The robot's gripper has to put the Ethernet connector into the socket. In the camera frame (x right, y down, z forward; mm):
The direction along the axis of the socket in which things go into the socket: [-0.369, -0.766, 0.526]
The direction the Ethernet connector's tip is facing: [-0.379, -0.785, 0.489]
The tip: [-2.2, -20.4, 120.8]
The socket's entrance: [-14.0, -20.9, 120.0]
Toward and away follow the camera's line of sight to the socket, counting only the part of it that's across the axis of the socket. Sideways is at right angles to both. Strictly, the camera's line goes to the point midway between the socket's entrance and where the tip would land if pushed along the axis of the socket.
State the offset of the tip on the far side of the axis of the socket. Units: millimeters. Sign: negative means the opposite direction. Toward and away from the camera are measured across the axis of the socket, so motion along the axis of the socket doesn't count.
3.8

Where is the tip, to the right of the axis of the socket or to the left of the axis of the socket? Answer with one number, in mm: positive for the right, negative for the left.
10.4

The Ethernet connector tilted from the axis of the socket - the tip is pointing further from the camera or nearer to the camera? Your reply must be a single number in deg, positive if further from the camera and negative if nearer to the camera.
-2.5
